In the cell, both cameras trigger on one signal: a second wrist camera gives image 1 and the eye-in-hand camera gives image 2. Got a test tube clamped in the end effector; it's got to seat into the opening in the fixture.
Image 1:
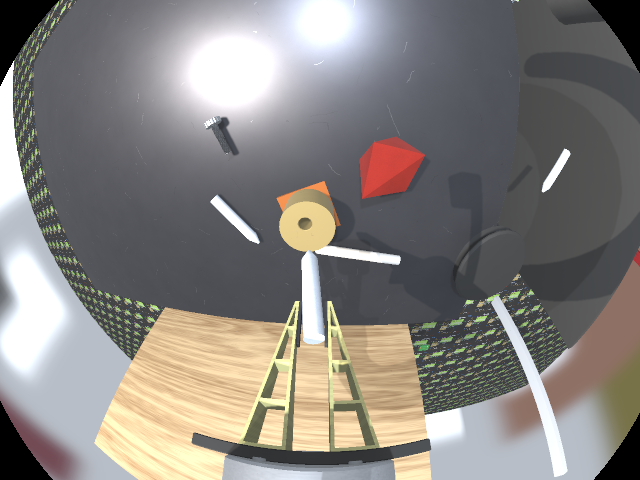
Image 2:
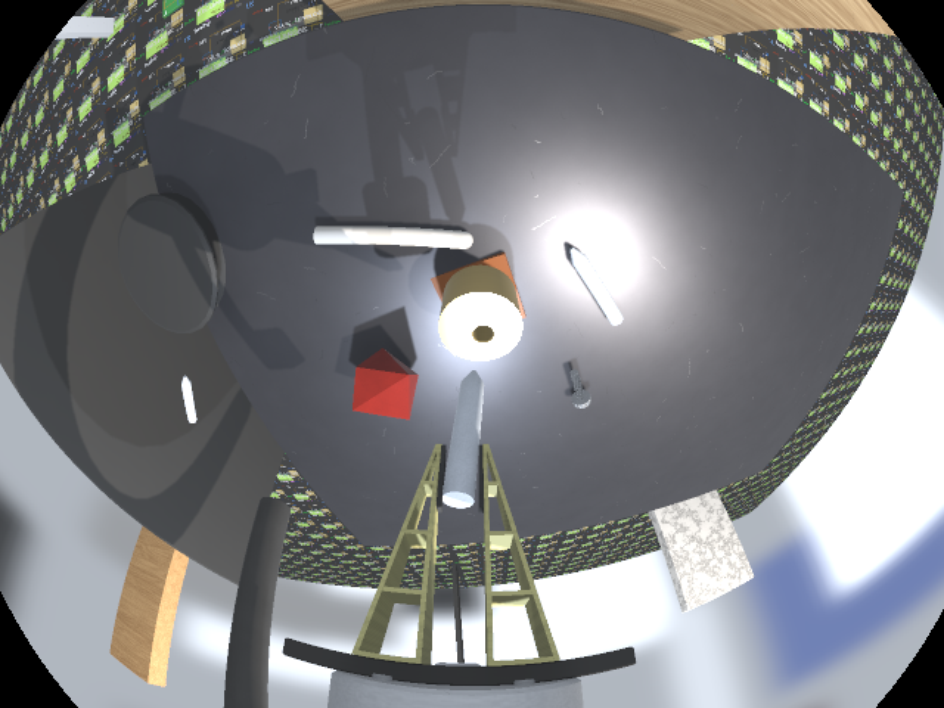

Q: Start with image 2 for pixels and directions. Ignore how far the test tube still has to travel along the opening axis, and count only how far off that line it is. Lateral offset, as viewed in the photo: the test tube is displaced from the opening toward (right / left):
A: Left

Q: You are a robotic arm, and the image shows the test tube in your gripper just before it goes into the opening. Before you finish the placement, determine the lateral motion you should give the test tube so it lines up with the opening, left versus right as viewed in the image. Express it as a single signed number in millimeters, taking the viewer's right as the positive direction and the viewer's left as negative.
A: +6 mm

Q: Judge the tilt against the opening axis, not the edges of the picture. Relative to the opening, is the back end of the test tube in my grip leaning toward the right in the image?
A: No

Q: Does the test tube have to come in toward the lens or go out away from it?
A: out

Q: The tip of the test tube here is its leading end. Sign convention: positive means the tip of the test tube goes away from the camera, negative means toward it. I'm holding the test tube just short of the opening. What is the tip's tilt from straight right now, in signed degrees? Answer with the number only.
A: 5

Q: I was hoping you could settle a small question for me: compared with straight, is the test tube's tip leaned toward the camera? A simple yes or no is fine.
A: No
